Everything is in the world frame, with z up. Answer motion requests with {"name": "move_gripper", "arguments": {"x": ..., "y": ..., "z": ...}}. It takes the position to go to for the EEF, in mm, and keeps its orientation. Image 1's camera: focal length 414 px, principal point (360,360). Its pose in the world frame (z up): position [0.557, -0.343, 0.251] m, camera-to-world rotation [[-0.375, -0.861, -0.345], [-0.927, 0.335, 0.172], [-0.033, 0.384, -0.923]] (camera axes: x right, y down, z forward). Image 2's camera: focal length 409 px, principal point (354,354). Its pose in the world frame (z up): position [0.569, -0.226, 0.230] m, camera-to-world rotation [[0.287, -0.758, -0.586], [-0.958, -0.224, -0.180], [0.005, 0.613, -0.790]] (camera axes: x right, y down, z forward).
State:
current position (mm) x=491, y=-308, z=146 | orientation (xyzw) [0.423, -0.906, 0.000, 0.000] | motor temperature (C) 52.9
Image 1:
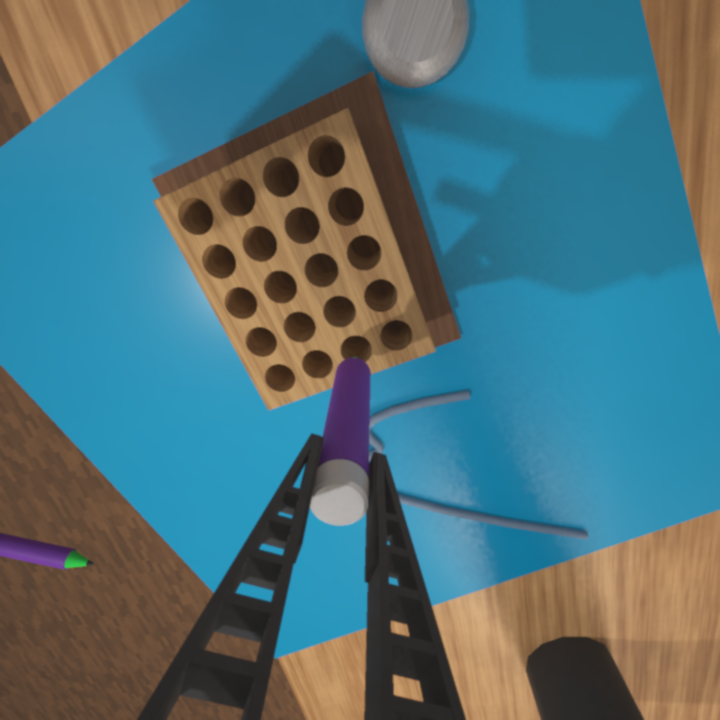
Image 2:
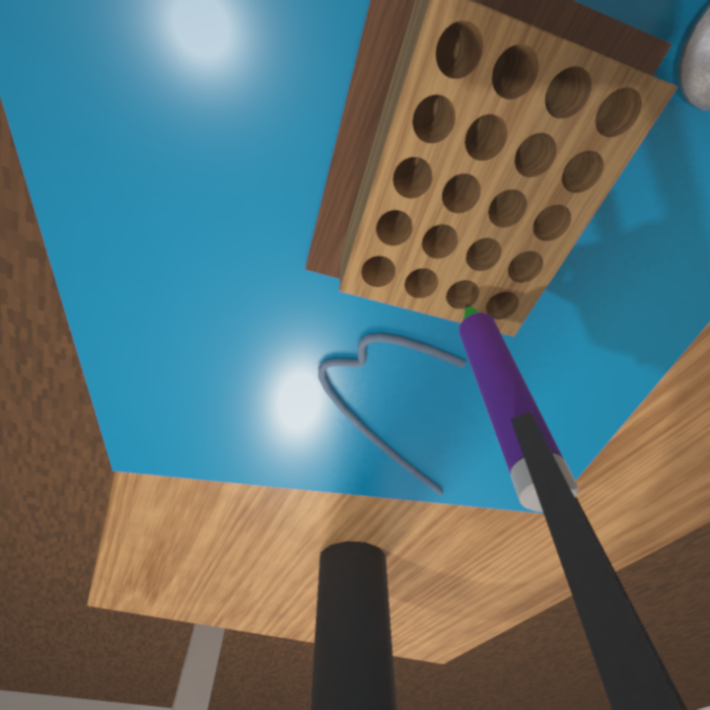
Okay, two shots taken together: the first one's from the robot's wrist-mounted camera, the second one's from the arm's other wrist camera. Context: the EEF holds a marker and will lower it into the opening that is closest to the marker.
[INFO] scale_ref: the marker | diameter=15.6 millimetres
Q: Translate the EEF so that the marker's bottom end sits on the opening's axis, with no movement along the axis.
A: {"name": "move_gripper", "arguments": {"x": 491, "y": -308, "z": 146}}
